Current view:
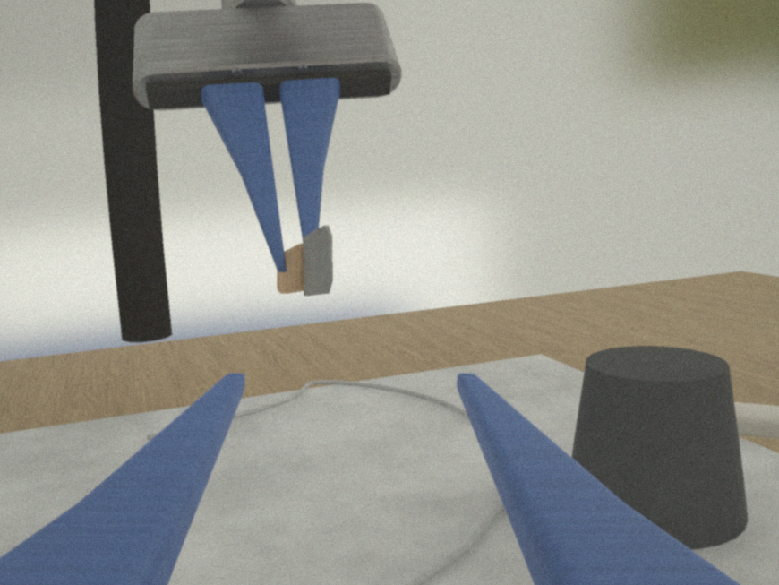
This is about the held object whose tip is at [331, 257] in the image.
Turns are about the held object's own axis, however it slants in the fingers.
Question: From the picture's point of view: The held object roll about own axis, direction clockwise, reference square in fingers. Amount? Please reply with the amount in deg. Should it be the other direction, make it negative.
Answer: +5
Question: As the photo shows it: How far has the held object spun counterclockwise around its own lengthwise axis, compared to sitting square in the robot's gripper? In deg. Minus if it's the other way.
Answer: -5
